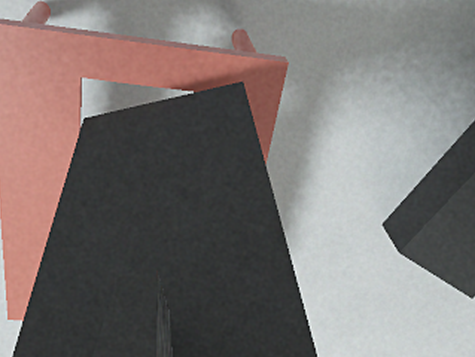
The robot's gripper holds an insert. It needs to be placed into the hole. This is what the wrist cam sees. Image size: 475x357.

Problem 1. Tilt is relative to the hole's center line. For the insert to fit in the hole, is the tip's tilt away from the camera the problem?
No

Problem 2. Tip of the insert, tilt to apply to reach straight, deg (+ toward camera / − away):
-2°

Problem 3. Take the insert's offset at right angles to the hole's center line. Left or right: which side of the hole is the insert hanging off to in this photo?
right

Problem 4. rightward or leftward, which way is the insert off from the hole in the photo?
rightward

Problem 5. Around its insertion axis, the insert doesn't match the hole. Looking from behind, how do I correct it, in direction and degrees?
Clockwise by 20°

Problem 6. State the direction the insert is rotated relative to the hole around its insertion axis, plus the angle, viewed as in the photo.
counterclockwise, 20°

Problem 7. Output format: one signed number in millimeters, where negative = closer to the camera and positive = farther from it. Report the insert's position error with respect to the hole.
-1.1

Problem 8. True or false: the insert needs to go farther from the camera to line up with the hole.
True

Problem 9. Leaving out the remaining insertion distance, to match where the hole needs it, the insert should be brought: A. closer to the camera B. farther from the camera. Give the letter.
B
